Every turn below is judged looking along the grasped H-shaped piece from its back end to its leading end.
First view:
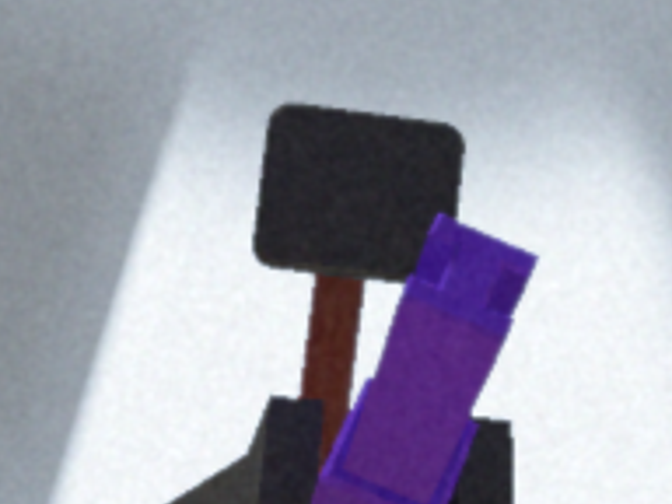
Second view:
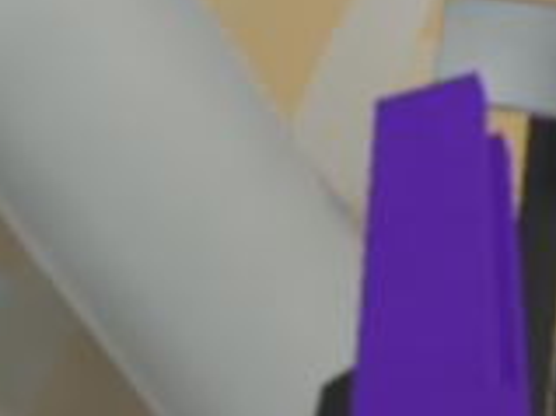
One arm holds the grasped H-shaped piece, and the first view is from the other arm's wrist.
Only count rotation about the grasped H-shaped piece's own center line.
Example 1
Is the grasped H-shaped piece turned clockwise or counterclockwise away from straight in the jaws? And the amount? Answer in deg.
19 deg counterclockwise
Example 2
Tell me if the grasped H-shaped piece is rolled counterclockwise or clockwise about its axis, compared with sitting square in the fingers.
Counterclockwise
